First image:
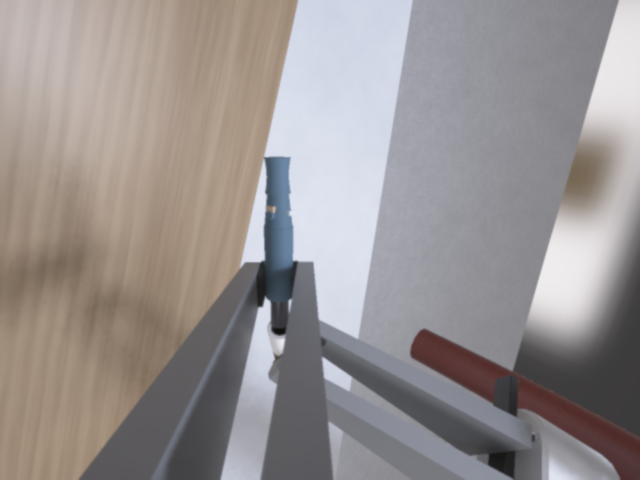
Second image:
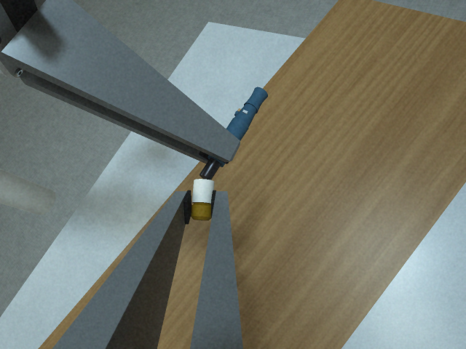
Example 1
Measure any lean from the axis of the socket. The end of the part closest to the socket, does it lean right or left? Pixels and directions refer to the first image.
It leans left.
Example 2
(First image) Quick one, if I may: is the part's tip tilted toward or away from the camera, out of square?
Toward
